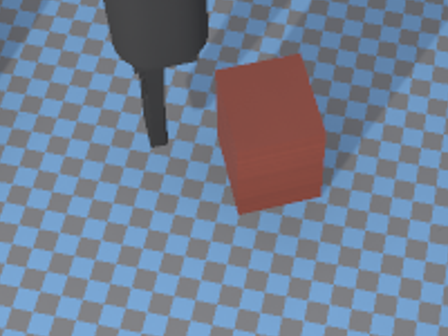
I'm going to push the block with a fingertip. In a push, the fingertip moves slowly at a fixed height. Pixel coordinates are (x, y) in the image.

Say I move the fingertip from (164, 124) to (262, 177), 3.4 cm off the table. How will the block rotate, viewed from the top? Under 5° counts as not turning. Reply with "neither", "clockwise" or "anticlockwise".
anticlockwise
